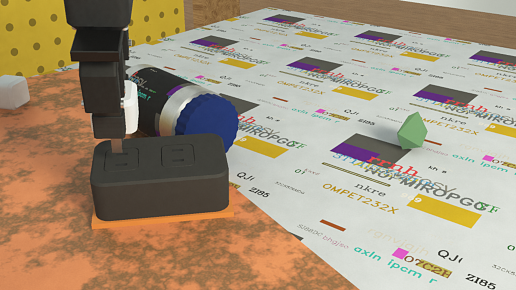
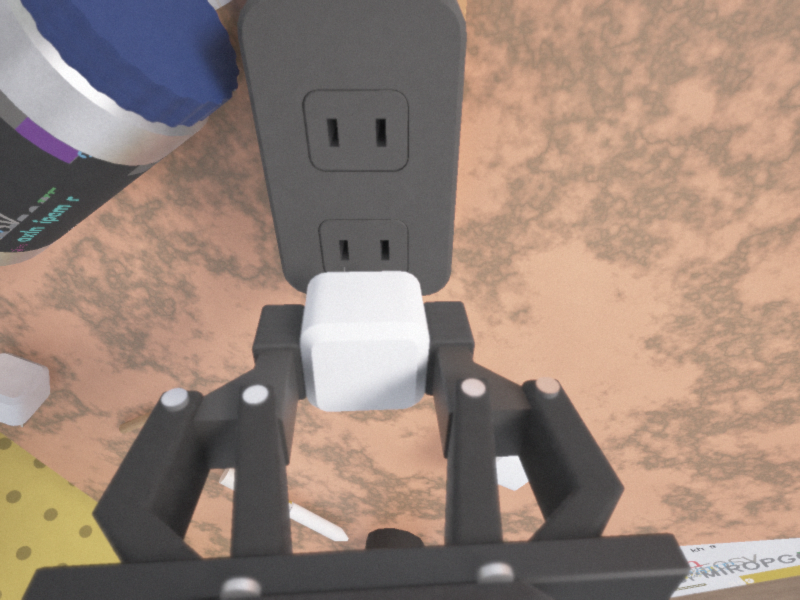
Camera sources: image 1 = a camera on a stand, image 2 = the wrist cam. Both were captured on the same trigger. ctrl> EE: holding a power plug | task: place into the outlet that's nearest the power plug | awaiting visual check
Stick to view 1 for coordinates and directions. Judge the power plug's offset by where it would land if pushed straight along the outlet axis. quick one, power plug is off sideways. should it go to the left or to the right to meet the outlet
to the right
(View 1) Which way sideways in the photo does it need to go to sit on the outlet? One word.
right
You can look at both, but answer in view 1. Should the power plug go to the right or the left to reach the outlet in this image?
The right
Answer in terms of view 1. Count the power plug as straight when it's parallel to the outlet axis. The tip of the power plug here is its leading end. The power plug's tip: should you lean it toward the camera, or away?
toward
